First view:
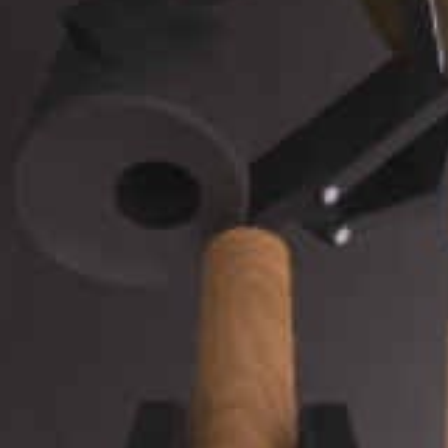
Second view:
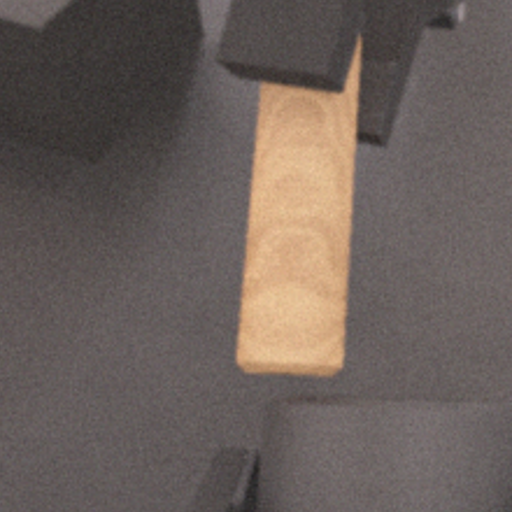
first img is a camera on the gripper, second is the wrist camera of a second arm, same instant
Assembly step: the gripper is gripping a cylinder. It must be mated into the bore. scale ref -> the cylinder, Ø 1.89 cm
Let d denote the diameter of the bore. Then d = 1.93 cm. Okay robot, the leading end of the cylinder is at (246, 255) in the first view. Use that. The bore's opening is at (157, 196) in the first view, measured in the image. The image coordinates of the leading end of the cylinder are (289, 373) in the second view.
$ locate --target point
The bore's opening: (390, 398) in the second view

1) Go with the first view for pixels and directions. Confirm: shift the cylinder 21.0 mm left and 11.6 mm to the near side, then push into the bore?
Yes. It's already straight, so go ahead.

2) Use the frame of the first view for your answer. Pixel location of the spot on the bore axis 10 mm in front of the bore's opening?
(152, 225)

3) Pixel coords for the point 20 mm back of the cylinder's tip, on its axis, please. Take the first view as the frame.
(245, 320)

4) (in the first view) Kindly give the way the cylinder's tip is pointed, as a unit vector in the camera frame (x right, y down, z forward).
[-0.01, -0.56, 0.83]

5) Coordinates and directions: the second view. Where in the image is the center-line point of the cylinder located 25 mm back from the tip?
(299, 239)

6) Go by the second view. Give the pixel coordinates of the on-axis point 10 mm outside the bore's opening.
(392, 348)

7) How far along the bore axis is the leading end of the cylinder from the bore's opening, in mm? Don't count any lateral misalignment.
3.9 mm

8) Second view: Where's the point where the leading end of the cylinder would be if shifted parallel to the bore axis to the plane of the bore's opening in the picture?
(287, 395)

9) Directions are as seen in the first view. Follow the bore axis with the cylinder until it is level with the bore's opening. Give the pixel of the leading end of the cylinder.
(247, 243)
